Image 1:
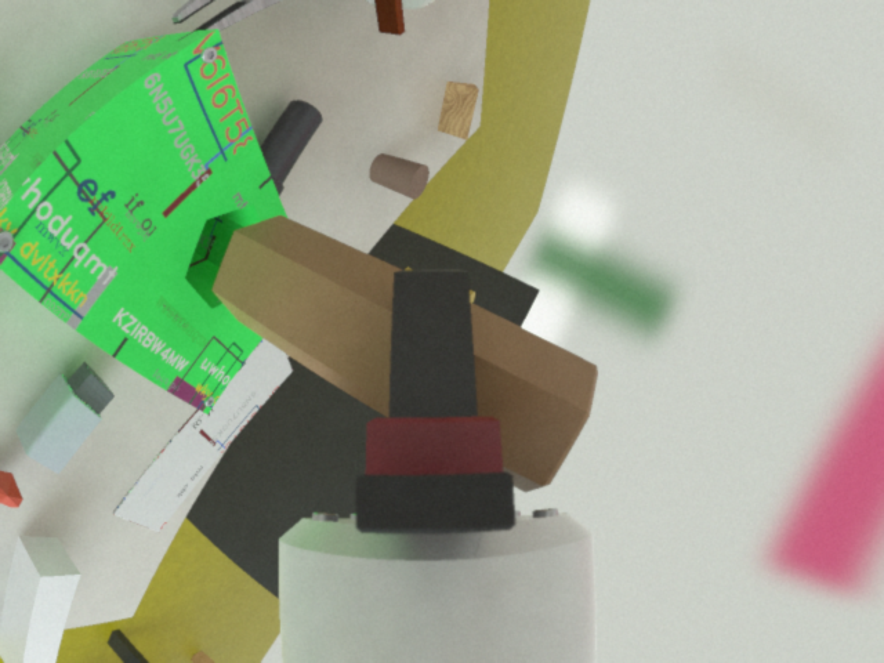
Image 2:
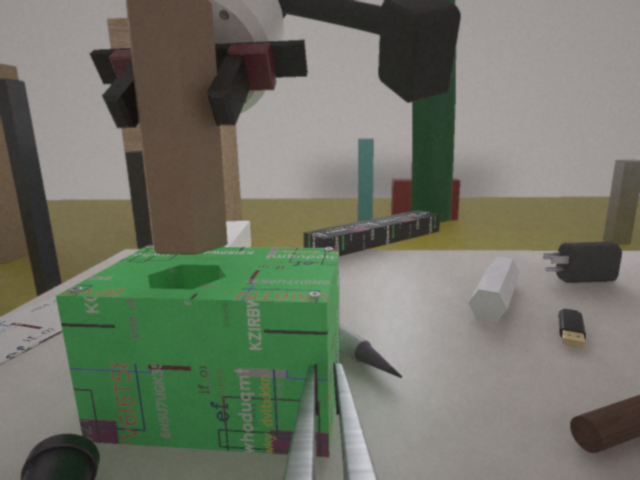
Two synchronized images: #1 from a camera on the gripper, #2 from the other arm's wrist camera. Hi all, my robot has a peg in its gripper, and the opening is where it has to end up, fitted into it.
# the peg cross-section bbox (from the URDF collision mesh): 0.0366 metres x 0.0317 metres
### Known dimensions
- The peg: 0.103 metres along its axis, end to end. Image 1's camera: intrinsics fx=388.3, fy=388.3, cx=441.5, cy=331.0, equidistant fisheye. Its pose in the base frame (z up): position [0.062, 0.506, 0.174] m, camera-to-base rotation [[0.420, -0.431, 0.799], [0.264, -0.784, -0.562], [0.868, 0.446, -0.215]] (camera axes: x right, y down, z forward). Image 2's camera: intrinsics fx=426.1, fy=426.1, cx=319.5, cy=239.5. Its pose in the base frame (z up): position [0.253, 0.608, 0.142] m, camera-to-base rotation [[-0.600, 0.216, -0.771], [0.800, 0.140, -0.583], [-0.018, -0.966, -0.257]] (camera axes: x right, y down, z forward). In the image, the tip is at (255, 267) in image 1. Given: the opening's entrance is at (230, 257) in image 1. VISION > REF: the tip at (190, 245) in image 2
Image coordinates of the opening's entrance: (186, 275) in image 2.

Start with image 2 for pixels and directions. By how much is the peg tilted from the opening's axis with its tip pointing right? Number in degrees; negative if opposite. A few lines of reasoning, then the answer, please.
Tip at (190, 245)
50 mm back along its center line: (180, 135)
If it were straight, that would be at (179, 135)
The difference has a component of 1.2 px right
At about 2.39 px/mm, that's 1.2 / 2.39 = 0.5 mm
Its rear end leans asin(0.5 / 50) = 1° that way, so its tip points left
=> -1
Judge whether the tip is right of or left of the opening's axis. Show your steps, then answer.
Tip at (190, 245), opening at (186, 275)
Gap along the axis ≈ 15.2 mm
Pushed straight in, it lands at (193, 276)
Its miss has a component of 6.4 px right
Scale that way ≈ 2.19 px/mm
Offset = 6.4 / 2.19 = 2.9 mm
=> Right
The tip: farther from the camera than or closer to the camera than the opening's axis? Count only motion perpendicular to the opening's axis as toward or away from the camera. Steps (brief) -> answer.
Image 2: tip at (190, 245), opening at (186, 275)
Image 1: tip at (255, 267), opening at (230, 257)
Let g be the gap along the axis, d the offset away from image 2's camera, and s the offset to the right in image 2
s ≈ 2.9 mm
In image 2 it looks 13.9 mm out along the axis: 0.95 g + 0.32 d = 13.9
In image 1 it looks -1.3 mm across the axis (down is positive): 0.99 d + 0.11 s = -1.3
Solving: g = 15.2 mm, d = -1.6 mm
=> Closer
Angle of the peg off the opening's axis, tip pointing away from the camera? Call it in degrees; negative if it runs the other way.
0
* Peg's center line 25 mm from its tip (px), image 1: (311, 298)
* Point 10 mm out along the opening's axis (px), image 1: (248, 267)
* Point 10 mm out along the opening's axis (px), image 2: (184, 255)
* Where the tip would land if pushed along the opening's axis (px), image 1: (227, 250)
